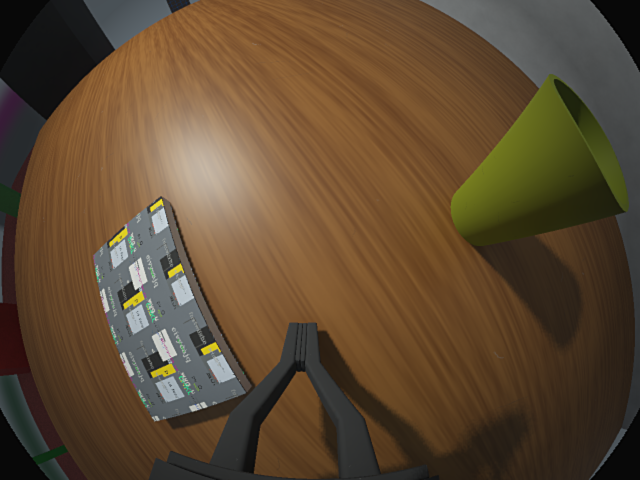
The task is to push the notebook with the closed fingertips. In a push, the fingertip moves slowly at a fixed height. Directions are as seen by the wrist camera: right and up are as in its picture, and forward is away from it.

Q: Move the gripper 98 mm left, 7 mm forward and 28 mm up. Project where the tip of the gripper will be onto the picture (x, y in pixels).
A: [164, 273]

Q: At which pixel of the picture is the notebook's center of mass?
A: [149, 315]

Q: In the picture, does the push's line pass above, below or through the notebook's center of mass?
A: Above it

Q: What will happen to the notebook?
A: It slides, and turns counterclockwise by about 15° (seen from above).

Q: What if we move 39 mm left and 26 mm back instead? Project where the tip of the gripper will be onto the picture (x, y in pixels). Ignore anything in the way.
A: [220, 343]

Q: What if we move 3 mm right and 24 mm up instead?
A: [307, 288]
